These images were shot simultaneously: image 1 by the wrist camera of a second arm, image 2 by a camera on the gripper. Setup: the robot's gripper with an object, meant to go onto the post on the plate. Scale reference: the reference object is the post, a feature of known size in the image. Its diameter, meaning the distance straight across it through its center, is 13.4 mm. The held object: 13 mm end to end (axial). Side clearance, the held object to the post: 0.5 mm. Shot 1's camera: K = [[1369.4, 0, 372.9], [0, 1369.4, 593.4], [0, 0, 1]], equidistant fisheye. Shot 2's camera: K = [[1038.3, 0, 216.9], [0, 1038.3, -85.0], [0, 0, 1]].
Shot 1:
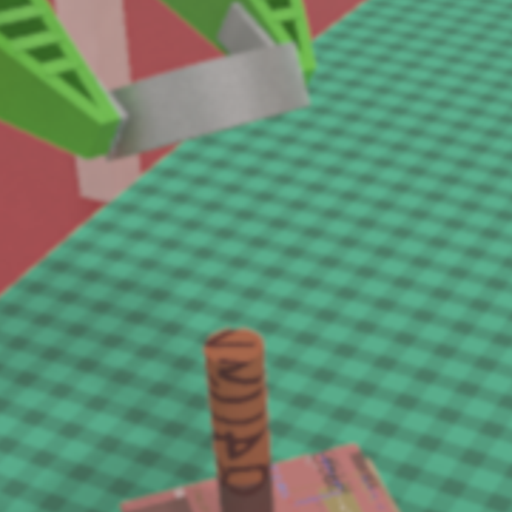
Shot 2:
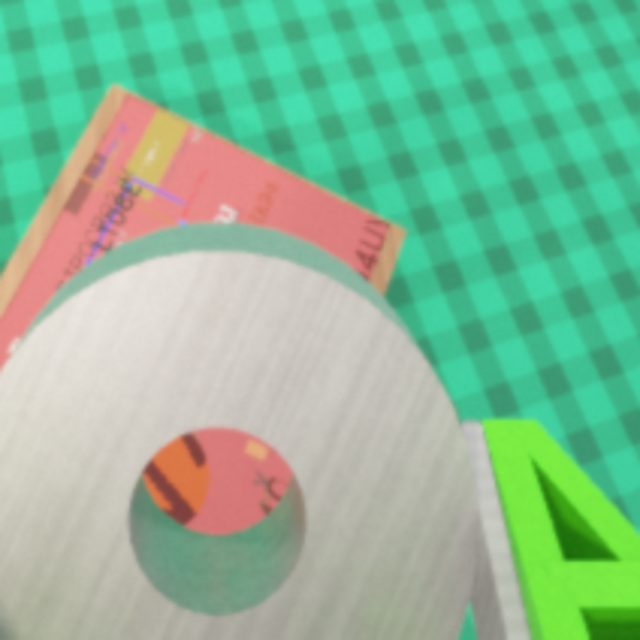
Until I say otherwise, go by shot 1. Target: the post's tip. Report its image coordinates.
(233,346)
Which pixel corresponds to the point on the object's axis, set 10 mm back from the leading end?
(195,85)
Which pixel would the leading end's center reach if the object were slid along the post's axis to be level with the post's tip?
(224,339)
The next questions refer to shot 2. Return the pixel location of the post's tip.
(160,476)
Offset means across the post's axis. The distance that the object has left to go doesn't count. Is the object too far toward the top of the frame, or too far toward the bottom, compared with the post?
Too far toward the bottom
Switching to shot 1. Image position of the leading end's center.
(208,133)
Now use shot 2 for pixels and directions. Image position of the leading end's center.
(217,452)
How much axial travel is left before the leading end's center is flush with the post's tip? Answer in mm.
52.5 mm
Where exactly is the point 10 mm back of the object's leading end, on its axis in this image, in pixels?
(217,501)
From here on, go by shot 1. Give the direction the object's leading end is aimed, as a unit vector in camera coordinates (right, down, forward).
[0.24, 0.90, 0.36]
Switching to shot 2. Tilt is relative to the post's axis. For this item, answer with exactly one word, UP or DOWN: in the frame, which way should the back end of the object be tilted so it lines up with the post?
UP
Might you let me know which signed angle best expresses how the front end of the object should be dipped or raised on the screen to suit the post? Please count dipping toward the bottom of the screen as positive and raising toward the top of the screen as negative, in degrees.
+28.1°
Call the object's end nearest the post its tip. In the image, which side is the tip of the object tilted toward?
Right
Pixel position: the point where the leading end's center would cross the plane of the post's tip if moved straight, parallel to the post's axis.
(158,503)
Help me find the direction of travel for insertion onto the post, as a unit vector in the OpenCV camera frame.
[-0.15, 0.55, 0.82]
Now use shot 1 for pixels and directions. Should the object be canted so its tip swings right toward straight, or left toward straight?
Left
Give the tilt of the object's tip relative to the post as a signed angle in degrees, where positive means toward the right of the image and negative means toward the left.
+10.7°
